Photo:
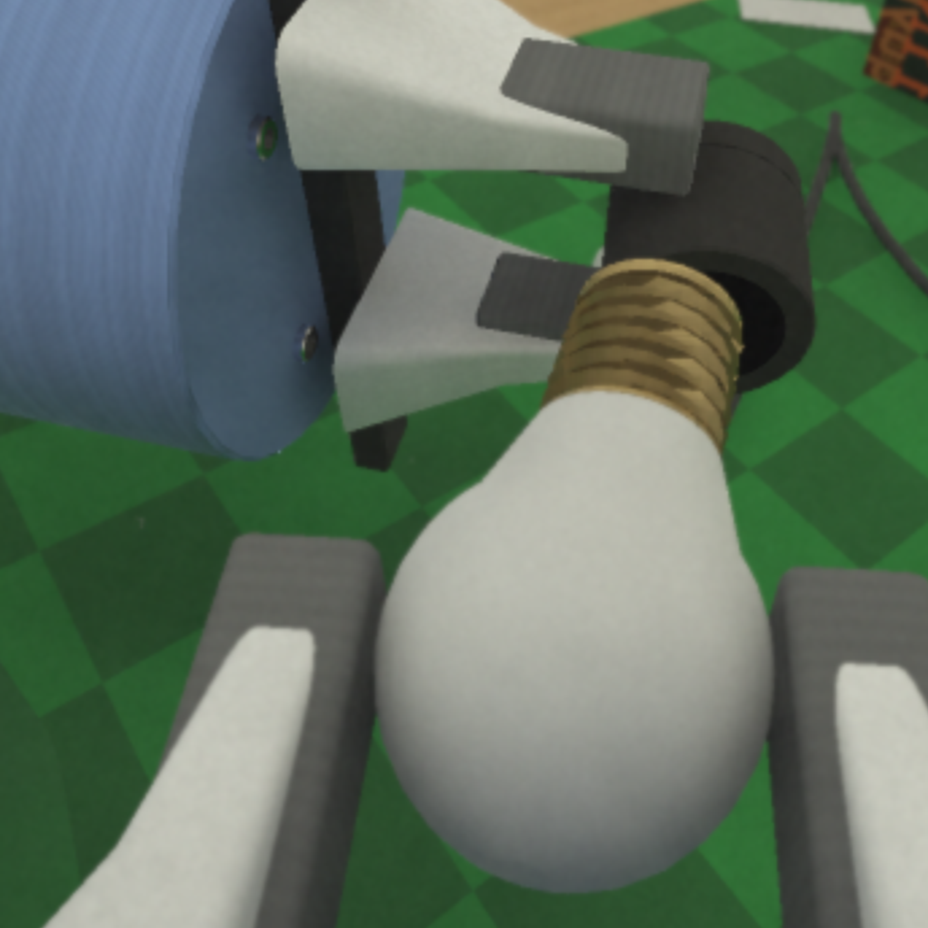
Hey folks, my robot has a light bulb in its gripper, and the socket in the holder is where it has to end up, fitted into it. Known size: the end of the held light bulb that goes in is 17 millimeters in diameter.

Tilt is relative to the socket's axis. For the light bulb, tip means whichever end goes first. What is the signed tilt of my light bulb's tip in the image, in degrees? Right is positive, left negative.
8°
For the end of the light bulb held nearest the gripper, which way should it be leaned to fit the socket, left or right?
right
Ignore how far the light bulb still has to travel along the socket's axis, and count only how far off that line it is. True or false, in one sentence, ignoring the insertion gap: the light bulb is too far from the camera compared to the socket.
False, it is not too far from the camera.
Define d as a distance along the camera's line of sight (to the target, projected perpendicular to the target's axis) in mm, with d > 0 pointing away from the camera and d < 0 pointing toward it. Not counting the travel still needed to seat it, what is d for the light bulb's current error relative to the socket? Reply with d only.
-14
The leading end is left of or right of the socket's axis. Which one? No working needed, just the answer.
left
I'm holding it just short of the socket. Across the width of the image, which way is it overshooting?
To the left.
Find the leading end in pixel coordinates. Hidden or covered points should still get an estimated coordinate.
(659, 317)
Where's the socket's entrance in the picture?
(704, 328)
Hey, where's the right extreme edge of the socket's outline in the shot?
(785, 331)
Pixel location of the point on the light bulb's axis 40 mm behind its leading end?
(558, 719)
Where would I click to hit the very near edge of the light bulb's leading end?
(659, 260)
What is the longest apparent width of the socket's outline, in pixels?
161 px
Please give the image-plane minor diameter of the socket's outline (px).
110 px
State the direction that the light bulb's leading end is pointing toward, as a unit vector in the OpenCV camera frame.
[0.24, -0.64, 0.73]
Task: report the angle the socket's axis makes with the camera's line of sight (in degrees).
47°
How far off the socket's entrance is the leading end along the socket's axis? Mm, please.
12 mm
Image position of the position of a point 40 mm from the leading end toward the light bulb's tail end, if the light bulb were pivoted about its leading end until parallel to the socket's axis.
(638, 733)
